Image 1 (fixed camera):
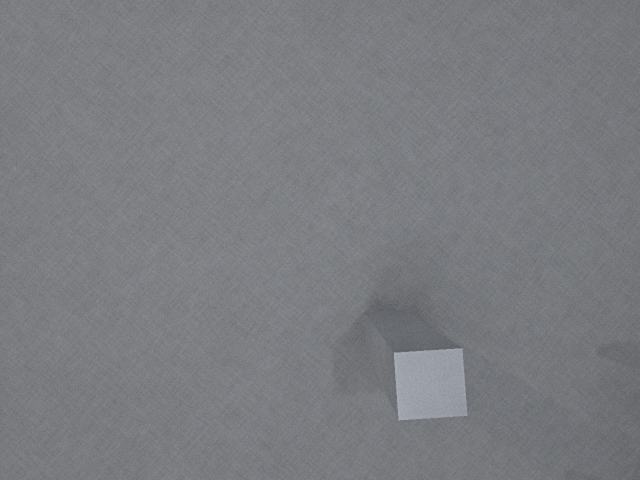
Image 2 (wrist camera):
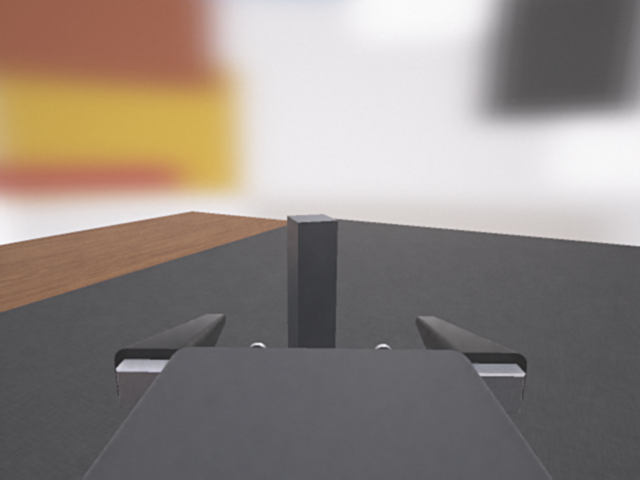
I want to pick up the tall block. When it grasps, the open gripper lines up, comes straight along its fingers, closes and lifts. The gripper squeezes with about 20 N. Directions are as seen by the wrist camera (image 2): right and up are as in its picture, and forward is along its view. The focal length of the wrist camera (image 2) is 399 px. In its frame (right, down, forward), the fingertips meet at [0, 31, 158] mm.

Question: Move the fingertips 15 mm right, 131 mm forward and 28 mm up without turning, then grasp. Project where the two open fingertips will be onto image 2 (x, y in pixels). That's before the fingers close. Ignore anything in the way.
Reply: [289, 244] and [393, 245]

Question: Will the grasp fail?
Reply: Yes.

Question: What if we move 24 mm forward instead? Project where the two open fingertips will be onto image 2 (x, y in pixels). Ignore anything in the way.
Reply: [238, 308] and [403, 310]

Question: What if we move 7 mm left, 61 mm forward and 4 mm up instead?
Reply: [238, 289] and [375, 291]
